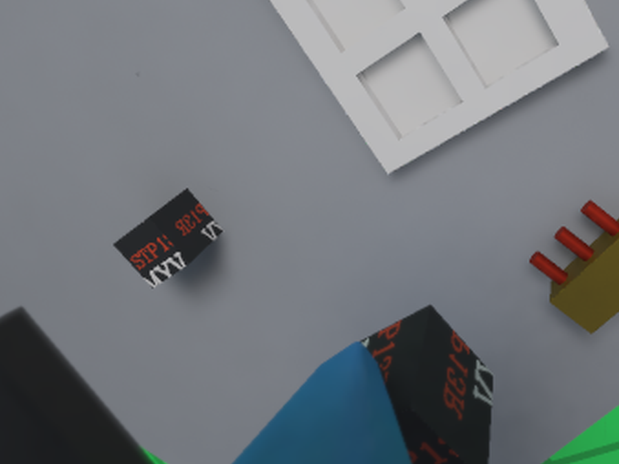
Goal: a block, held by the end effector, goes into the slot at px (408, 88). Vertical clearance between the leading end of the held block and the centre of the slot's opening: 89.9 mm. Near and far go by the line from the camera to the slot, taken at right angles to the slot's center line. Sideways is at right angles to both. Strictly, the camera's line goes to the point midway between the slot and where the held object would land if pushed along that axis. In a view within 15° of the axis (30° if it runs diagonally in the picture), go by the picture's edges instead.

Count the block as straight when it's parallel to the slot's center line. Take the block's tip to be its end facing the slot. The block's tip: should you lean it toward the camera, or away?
away
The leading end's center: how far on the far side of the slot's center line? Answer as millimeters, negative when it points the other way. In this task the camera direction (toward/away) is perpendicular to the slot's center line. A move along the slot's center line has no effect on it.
17.8
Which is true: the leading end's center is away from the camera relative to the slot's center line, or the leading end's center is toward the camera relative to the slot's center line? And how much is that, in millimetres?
17.8 mm away
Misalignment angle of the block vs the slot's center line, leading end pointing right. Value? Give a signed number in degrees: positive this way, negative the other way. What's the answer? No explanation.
-5
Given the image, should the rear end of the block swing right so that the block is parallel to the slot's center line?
no
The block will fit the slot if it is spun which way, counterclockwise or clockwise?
clockwise
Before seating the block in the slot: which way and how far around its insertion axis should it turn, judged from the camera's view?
clockwise 3°
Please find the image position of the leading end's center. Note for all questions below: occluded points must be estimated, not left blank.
(420, 360)
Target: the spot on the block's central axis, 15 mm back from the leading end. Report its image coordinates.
(409, 419)
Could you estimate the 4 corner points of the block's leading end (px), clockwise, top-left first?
(349, 346), (430, 303), (493, 374), (412, 410)
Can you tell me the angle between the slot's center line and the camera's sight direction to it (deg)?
19
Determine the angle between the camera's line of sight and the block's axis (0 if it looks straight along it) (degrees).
44
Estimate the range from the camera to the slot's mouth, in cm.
20.0 cm
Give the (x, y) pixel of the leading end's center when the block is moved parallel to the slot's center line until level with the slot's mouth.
(476, 185)
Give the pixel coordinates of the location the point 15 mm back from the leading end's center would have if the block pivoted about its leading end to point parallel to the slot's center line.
(404, 412)
